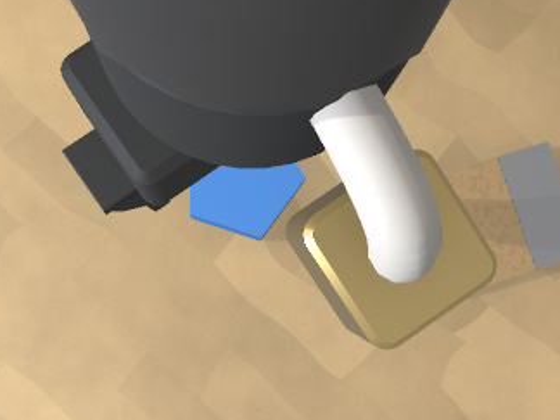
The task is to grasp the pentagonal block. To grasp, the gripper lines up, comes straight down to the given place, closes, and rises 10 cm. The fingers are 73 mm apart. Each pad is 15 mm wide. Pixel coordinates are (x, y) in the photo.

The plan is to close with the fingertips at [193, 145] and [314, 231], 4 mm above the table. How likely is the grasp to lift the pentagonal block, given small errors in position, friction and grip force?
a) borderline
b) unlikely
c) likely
a
